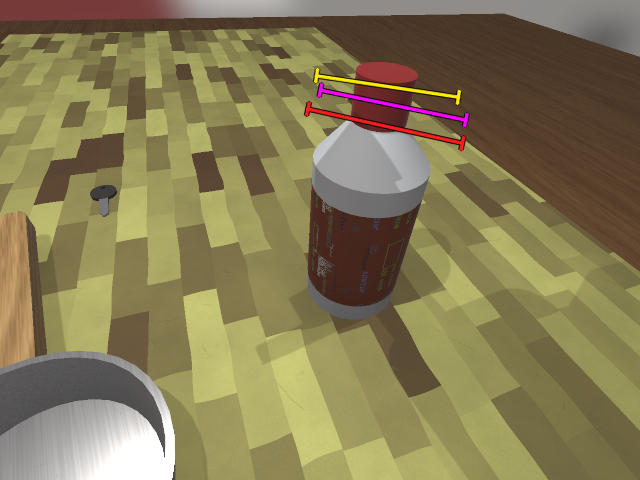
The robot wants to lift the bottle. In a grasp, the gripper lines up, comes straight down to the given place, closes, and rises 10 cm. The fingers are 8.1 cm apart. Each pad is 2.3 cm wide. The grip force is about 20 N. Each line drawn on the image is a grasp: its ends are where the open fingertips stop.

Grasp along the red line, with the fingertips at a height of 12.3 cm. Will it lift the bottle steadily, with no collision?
Yes.
